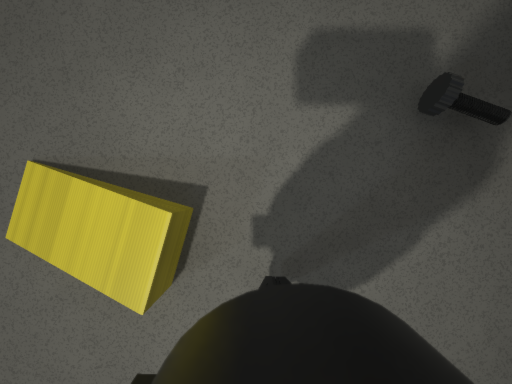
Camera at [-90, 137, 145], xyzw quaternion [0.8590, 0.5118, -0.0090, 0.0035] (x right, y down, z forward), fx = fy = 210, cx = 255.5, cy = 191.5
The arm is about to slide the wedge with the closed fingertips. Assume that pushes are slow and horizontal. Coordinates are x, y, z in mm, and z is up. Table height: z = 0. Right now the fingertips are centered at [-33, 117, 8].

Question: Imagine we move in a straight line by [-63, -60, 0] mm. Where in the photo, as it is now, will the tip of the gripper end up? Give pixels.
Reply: [149, 241]

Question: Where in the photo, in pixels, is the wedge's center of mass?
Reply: [111, 232]

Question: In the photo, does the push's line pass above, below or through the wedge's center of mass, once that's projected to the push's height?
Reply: Through it

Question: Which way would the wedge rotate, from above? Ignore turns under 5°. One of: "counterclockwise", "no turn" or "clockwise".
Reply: no turn

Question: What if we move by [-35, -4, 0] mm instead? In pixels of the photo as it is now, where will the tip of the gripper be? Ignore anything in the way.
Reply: [244, 239]

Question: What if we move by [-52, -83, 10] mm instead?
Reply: [115, 280]

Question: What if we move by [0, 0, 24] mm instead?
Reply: [278, 304]
